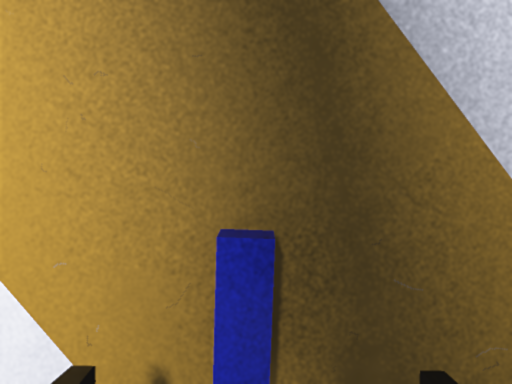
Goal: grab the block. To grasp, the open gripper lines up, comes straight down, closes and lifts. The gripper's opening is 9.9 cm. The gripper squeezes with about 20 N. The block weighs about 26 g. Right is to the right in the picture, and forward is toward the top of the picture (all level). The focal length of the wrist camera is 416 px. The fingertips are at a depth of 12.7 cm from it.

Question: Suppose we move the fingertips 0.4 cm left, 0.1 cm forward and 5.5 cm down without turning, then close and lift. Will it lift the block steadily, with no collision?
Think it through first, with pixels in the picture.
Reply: Open fingertips: (136, 305) and (362, 307)
Their height above the table: 1.0 cm
Way in: clear.
The fingers overlap it by 0.9 cm from their tips.
Width at the pads: 2.3 cm
Once gripped, the pads press on it head-on.
Weight: about 26 g
Center of mass: (244, 305), 0.1 cm horizontally from the middle of where it's gripped
The pads can hold that.
Answer: Yes.
